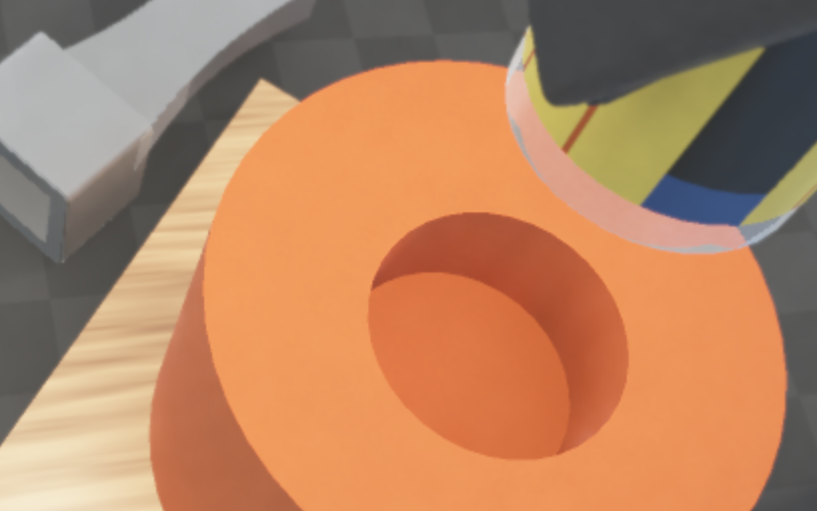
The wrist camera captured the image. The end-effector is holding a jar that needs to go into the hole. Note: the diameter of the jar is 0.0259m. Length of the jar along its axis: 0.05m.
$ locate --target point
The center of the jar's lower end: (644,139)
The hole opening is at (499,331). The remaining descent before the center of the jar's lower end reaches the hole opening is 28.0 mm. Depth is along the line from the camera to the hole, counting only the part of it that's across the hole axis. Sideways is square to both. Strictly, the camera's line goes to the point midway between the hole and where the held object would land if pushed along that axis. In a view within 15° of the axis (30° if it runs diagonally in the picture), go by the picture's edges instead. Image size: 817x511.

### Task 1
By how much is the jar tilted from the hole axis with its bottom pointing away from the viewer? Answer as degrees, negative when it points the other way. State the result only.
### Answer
-3
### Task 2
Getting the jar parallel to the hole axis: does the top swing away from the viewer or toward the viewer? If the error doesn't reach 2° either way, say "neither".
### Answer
Toward
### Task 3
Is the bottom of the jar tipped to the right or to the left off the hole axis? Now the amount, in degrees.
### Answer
4° right
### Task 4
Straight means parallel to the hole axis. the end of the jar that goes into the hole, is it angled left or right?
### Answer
right
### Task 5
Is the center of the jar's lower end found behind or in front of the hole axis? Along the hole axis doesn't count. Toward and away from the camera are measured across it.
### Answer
Behind
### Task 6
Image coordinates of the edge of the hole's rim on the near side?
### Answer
(419,420)
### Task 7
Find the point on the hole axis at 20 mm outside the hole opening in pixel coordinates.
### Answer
(593,231)
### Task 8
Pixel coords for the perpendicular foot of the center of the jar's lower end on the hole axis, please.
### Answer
(640,181)
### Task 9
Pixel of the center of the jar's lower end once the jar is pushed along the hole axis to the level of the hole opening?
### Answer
(504,296)
